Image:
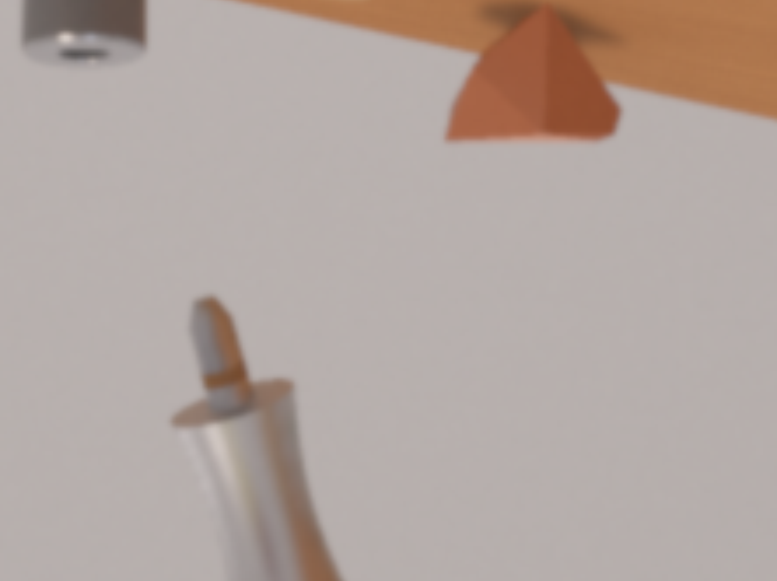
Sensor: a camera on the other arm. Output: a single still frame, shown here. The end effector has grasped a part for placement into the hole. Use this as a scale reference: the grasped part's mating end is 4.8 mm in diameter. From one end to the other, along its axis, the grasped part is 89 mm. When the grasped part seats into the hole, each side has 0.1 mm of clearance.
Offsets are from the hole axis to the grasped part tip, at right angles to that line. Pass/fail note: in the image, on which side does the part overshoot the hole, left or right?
Right

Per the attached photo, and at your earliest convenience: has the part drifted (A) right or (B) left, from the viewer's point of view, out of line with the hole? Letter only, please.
A

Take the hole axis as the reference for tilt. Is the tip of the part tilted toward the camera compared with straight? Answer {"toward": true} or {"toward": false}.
{"toward": true}

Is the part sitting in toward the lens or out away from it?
out

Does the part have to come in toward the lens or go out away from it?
in
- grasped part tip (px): (203, 298)
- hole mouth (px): (84, 54)
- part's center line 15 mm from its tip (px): (245, 448)

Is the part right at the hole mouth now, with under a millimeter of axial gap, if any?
no
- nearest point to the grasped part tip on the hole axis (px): (81, 293)
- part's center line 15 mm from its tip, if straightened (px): (207, 459)
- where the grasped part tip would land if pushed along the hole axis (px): (198, 88)
